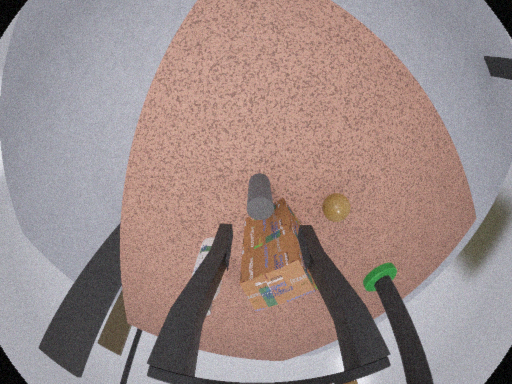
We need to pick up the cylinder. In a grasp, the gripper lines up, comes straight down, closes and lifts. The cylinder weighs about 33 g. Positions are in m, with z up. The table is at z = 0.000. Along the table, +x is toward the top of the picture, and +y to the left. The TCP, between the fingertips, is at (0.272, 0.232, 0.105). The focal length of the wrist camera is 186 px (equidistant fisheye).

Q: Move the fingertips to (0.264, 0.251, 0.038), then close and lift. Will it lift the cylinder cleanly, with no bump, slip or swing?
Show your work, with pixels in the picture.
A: Open fingertips: (222, 197) and (268, 198)
Their height above the table: 0.038 m
Way in: a finger hits the cylinder at (270, 205).
Answer: No
